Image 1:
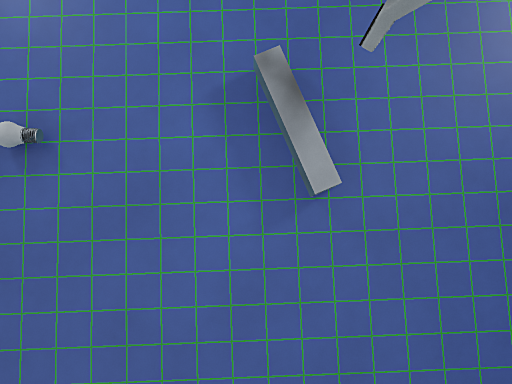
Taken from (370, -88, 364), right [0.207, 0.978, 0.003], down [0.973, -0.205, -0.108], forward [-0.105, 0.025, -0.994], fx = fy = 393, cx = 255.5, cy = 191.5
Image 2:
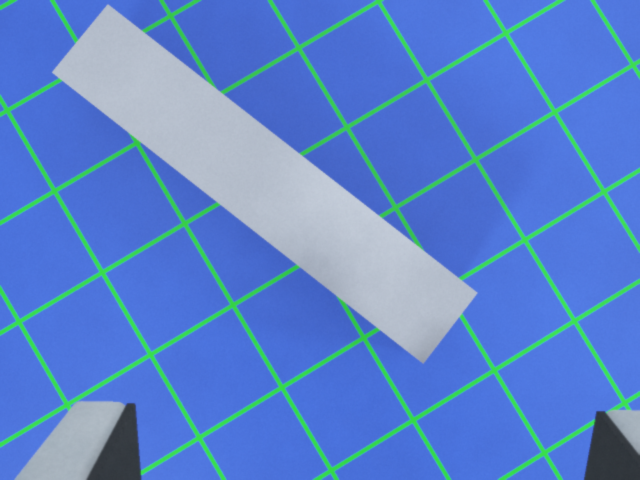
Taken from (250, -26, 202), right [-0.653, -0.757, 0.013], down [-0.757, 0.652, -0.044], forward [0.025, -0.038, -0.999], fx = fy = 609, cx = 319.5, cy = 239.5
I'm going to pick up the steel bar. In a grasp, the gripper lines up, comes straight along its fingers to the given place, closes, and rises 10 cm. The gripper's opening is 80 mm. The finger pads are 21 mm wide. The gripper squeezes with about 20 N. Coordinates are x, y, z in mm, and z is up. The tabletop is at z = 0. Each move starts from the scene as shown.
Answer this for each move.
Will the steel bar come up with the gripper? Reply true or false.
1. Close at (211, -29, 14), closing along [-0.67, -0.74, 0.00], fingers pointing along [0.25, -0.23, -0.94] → false
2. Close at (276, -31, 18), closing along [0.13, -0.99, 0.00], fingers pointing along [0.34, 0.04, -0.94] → true
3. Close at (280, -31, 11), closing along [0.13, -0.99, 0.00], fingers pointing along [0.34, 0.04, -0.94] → true
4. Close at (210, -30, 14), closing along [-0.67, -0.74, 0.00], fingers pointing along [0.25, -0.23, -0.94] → false
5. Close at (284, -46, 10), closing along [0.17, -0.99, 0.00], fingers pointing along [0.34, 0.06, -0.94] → true
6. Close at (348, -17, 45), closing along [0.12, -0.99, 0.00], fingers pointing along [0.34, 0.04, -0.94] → false
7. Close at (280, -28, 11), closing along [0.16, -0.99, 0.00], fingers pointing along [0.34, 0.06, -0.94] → true
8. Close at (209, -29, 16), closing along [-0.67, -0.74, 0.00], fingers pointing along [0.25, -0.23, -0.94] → false
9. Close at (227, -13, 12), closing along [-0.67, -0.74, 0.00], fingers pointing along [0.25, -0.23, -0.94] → false
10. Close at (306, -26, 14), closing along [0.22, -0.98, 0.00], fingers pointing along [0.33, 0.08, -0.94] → true
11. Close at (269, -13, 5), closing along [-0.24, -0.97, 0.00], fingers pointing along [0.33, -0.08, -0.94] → false
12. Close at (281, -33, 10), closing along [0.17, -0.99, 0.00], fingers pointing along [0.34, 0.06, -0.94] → true
